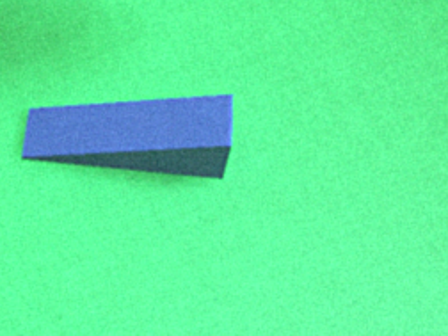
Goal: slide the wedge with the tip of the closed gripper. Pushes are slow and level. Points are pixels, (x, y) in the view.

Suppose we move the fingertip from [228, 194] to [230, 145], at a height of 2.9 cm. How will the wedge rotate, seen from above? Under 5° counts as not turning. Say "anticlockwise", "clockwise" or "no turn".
anticlockwise

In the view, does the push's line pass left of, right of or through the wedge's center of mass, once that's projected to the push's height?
Right of it

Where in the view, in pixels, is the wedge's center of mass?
[153, 135]
